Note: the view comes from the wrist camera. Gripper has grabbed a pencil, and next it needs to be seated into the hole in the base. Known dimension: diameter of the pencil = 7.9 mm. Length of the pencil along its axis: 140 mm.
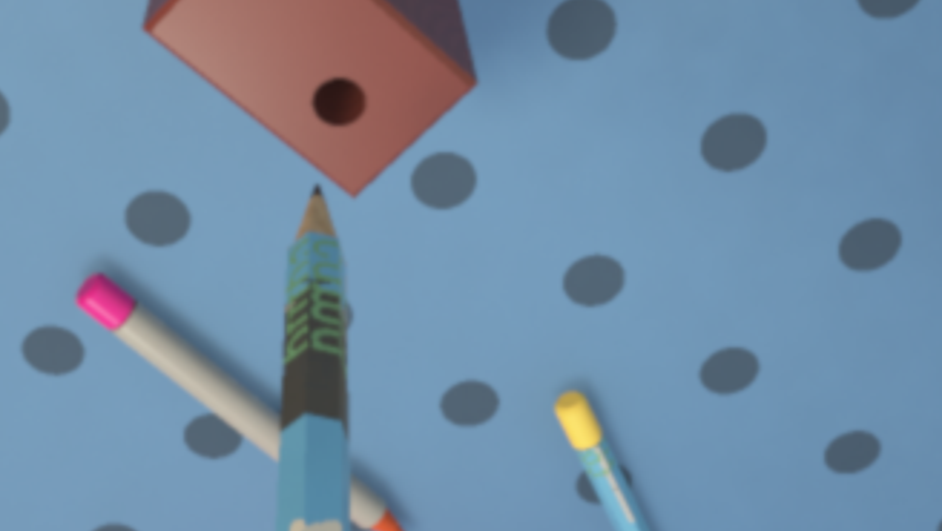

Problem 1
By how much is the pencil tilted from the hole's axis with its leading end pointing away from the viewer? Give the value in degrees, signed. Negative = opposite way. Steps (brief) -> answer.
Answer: Leading end at [317, 186]
50 mm back along its center line: [314, 420]
If it were straight, that would be at [320, 412]
The difference has a component of 8.8 px away from the viewer
At about 6.93 px/mm, that's 8.8 / 6.93 = 1.3 mm
Its rear end leans asin(1.3 / 50) = 1° that way, so its leading end points toward the viewer
=> -1
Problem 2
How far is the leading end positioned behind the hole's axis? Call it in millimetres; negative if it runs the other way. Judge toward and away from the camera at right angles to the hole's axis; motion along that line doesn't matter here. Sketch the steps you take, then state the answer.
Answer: Leading end at [317, 186], hole at [339, 102]
Gap along the axis ≈ 30.6 mm
Pushed straight in, it lands at [315, 89]
Its miss has a component of 13.0 px toward the viewer
Scale that way ≈ 5.62 px/mm
Offset = 13.0 / 5.62 = 2.3 mm
=> -2.3
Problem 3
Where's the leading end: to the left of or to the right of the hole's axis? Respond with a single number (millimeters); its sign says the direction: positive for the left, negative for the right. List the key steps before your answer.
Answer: Leading end at [317, 186], hole at [339, 102]
Gap along the axis ≈ 30.6 mm
Pushed straight in, it lands at [315, 89]
Its miss has a component of 22.9 px to the left
Scale that way ≈ 6.24 px/mm
Offset = 22.9 / 6.24 = 3.7 mm
=> 3.7
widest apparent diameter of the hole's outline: 54 px
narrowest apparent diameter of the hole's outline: 49 px
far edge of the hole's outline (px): [339, 126]
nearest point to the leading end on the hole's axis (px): [343, 199]
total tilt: 2°
